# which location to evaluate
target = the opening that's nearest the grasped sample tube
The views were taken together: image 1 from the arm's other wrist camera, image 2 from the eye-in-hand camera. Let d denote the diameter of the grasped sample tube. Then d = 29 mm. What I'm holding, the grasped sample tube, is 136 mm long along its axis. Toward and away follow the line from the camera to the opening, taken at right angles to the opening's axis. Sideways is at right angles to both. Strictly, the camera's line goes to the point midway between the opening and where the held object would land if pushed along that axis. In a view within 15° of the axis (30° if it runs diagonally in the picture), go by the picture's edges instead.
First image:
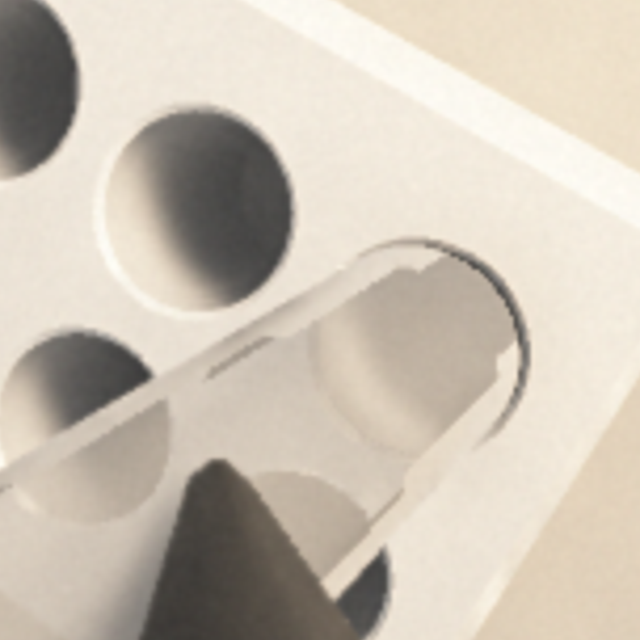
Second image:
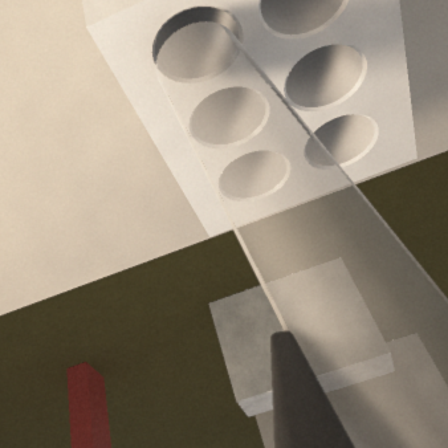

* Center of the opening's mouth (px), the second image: (197, 46)
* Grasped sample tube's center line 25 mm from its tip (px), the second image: (224, 102)
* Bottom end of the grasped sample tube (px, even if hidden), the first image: (415, 349)
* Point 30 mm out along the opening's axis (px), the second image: (222, 100)
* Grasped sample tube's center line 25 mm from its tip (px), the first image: (358, 395)
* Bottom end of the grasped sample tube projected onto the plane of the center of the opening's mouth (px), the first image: (429, 342)
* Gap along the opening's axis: 7.7 mm
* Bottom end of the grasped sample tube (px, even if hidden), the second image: (196, 59)
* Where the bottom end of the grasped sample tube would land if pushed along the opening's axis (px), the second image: (191, 46)

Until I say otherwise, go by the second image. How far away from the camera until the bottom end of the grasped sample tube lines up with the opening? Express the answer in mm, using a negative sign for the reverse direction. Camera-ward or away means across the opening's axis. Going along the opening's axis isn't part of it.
1.0

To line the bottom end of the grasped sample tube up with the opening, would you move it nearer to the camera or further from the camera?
Further
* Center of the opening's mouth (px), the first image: (415, 351)
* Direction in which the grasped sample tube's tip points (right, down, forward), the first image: [0.41, -0.22, 0.89]
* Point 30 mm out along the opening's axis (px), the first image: (355, 383)

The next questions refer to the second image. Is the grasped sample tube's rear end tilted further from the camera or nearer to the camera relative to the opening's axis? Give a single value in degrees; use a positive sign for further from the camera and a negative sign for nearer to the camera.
-1

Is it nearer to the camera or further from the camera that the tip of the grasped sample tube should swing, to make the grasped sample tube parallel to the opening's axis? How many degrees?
1 deg nearer

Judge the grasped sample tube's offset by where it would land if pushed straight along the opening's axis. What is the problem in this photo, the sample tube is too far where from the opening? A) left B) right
A

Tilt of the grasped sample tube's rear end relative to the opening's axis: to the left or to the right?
Right

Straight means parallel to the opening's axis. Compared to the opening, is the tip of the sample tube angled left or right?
Left.

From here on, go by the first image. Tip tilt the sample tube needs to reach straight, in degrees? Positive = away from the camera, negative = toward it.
+4°

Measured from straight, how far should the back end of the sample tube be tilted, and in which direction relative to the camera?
4°, toward the camera

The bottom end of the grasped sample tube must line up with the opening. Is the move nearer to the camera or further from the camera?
Further

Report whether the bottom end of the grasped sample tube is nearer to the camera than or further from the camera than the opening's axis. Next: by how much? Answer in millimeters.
2.3 mm nearer
